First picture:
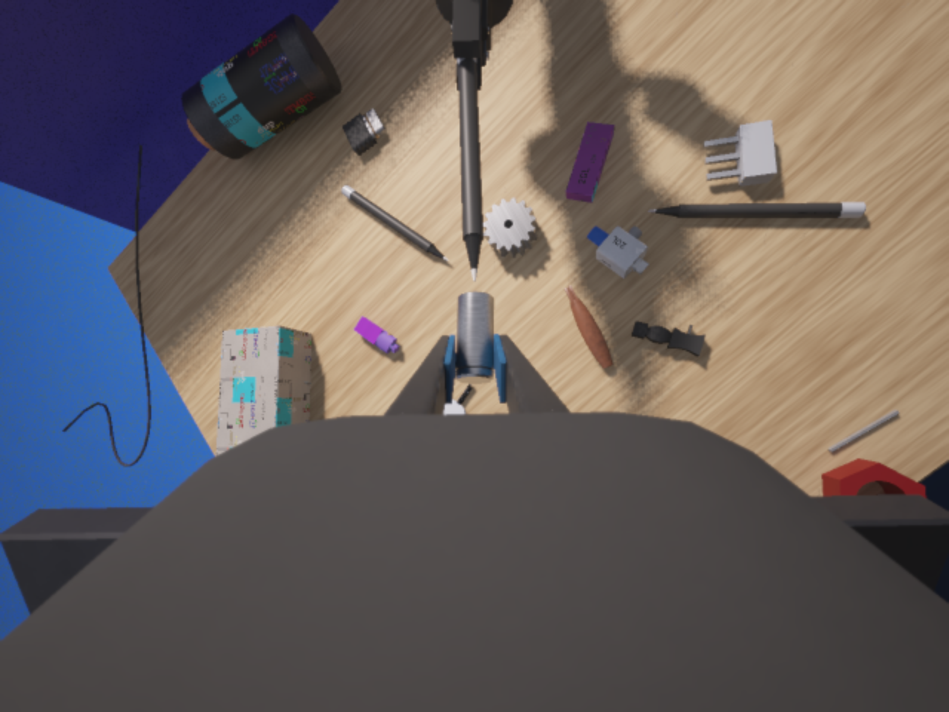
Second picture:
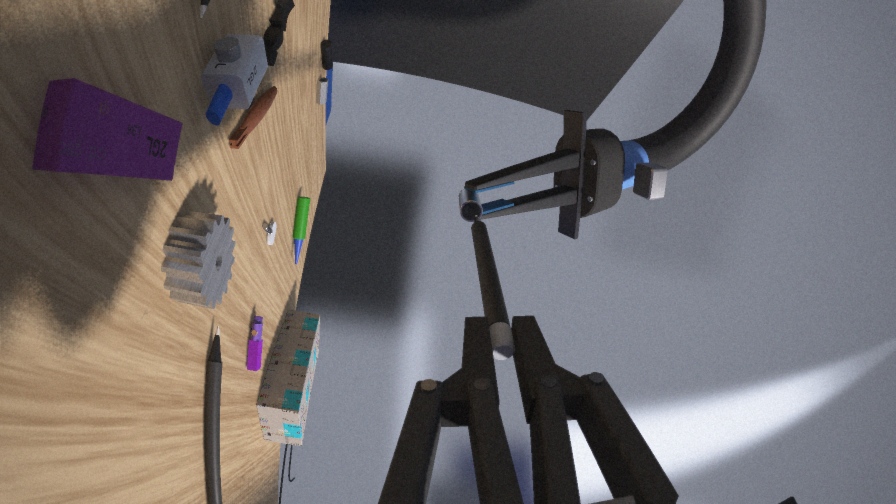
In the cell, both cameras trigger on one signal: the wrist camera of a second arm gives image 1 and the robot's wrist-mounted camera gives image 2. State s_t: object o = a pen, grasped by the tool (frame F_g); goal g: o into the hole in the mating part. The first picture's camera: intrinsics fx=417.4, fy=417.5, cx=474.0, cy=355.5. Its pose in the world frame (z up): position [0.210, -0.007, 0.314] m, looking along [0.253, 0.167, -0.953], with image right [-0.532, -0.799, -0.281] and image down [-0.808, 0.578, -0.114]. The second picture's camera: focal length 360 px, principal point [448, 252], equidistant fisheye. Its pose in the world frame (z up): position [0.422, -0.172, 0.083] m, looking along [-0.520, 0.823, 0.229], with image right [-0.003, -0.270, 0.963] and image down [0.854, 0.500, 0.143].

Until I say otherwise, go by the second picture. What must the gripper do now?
Tilt the pen's rear end 3 degrees toward the viewer, pivoting on its leading end. Shift the pen 3 mm to the left. Then guide it straight in.

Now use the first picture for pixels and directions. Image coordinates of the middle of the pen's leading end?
[474, 281]

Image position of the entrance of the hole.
[475, 298]

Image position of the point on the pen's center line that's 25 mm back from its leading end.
[472, 228]

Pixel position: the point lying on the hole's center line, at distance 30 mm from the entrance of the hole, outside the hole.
[476, 235]

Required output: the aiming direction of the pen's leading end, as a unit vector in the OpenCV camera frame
[0.03, 0.97, -0.26]

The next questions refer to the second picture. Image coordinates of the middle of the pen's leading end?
[476, 215]

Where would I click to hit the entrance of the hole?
[471, 211]

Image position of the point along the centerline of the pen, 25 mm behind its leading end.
[479, 231]

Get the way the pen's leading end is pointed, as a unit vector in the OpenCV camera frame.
[-0.01, -0.47, 0.88]

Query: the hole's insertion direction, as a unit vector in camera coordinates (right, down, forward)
[0.00, -0.43, 0.90]

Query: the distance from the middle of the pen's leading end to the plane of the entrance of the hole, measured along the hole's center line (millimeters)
7

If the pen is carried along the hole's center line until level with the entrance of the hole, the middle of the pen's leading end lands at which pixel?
[475, 212]

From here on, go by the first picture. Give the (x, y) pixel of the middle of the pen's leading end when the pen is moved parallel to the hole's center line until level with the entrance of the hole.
[474, 295]
